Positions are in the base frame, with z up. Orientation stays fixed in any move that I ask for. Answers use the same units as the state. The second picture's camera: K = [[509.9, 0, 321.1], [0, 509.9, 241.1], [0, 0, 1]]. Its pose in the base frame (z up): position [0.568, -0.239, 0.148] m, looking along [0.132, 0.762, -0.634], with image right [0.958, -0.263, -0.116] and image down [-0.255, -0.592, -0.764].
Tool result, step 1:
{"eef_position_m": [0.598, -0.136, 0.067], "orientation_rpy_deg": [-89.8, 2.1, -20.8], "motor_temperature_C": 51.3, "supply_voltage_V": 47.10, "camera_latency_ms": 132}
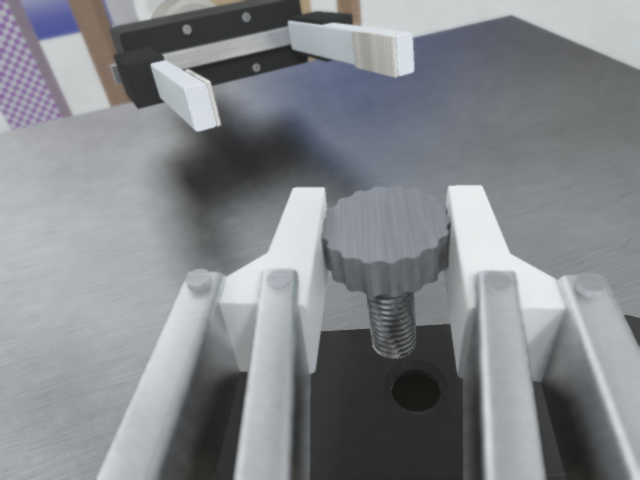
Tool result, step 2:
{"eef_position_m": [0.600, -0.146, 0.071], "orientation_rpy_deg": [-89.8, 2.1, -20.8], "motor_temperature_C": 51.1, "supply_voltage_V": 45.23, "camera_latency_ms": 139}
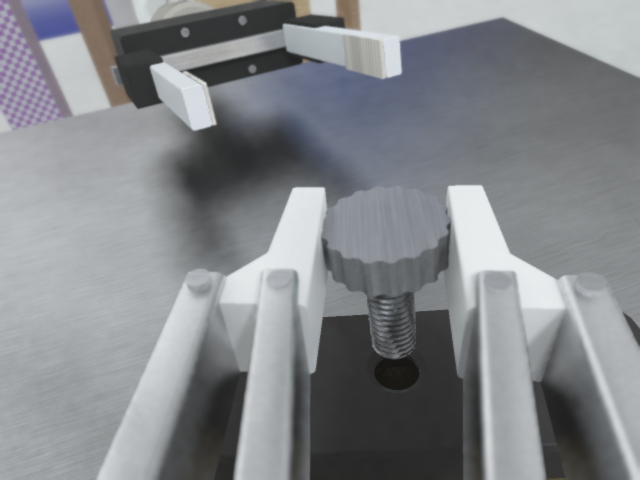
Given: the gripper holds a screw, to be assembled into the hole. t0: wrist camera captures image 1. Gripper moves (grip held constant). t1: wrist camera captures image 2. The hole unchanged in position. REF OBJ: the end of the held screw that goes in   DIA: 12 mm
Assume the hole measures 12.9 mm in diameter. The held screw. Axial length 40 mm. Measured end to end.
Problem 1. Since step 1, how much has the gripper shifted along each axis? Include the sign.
[0.002, -0.010, 0.004]

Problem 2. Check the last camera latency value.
139 ms
